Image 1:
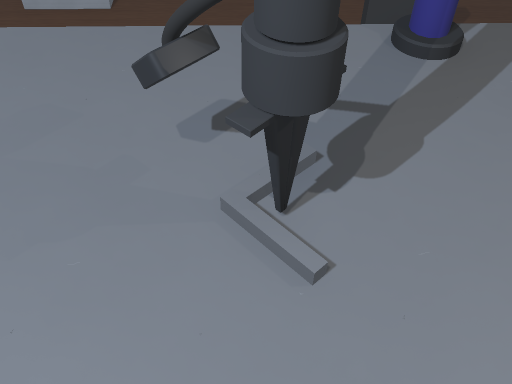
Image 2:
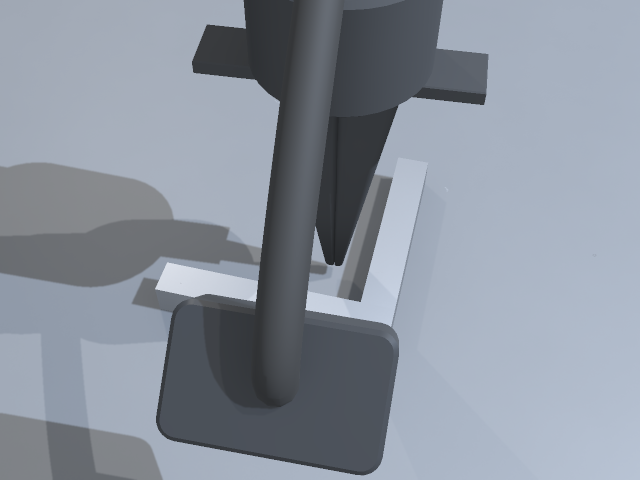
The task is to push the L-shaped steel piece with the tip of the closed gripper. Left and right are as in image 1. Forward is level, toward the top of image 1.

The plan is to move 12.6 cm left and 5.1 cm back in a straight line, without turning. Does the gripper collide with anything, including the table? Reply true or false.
true
